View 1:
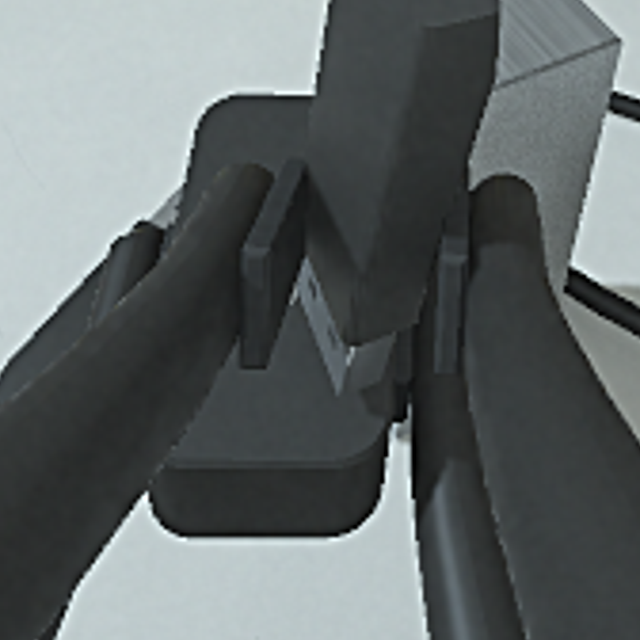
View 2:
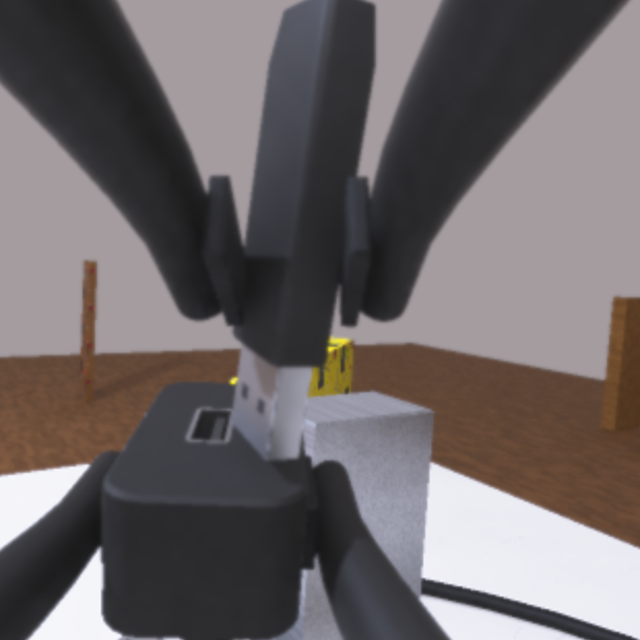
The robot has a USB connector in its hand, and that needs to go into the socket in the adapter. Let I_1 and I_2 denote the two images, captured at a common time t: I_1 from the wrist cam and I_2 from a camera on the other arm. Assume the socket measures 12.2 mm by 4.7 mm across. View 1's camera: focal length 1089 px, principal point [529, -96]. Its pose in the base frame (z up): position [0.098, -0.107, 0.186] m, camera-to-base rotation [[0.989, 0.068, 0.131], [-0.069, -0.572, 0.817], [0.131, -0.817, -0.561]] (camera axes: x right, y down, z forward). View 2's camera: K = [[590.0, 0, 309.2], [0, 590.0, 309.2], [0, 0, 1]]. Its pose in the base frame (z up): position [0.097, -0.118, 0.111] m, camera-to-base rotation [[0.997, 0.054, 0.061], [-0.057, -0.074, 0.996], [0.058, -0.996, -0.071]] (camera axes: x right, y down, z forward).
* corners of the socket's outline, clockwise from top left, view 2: [201, 409], [231, 410], [224, 441], [189, 440]
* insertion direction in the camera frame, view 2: [-0.07, 0.98, 0.17]
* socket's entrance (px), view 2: [212, 424]
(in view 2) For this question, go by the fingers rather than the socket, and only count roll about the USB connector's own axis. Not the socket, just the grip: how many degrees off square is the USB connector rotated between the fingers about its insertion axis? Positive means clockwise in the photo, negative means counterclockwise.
-28°
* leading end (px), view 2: [262, 440]
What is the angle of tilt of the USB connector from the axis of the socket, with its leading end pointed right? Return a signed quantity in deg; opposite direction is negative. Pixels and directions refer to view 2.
-5
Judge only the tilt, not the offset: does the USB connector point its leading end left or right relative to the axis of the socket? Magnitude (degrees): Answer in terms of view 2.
left, 5°
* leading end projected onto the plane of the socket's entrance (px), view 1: [337, 346]
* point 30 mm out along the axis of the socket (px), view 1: [270, 59]
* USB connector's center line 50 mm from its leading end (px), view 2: [324, 31]
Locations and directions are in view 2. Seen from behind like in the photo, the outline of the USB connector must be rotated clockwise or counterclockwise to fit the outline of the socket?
clockwise
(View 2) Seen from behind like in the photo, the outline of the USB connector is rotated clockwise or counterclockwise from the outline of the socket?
counterclockwise
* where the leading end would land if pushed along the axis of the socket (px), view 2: [261, 458]
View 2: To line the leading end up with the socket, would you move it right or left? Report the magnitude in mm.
left, 7 mm
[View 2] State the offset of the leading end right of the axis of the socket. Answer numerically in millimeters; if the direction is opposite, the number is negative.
+7
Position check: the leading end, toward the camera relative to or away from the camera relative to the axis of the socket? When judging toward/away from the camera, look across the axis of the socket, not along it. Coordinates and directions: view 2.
toward
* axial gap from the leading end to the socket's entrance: 2 mm
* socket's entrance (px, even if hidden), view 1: [273, 246]
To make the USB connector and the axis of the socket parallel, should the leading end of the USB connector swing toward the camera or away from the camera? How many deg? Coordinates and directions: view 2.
toward, 1°
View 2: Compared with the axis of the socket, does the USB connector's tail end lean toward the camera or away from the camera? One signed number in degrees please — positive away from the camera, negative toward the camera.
-1
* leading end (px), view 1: [338, 333]
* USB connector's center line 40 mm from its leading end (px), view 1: [400, 73]
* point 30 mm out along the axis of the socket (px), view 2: [221, 218]
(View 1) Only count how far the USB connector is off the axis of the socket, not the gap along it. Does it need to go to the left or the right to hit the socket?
left
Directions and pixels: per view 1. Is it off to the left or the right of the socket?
right
